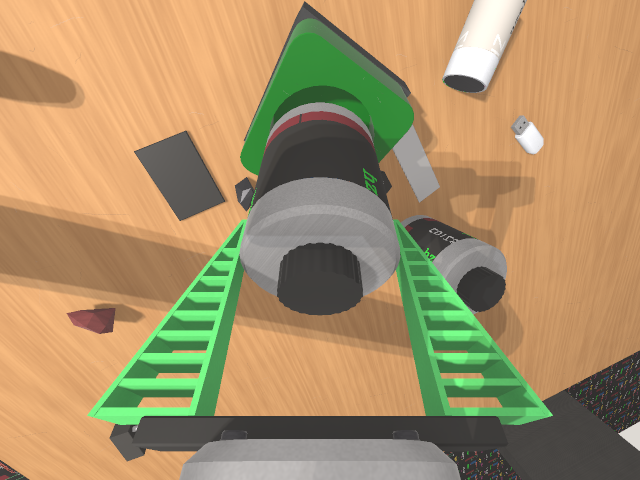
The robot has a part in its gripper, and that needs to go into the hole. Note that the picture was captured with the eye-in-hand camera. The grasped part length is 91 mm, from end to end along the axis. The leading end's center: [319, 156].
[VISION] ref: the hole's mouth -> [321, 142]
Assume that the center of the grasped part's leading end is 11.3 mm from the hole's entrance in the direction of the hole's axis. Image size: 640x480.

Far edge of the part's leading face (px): [320, 194]
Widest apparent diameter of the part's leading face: 100 px
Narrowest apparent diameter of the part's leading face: 89 px
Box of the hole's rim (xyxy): [269, 85, 374, 184]
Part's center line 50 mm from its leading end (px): [319, 215]
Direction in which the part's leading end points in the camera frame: [0.00, -0.75, 0.66]
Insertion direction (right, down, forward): [0.00, -0.75, 0.66]
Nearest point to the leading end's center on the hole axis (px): [321, 152]
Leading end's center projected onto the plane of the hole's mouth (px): [319, 146]

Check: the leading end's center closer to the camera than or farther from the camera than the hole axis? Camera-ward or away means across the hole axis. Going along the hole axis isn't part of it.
Farther

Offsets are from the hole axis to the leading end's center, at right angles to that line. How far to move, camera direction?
2.6 mm toward the camera.

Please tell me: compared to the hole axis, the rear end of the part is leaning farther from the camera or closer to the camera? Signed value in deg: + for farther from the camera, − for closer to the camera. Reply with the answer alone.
0.0
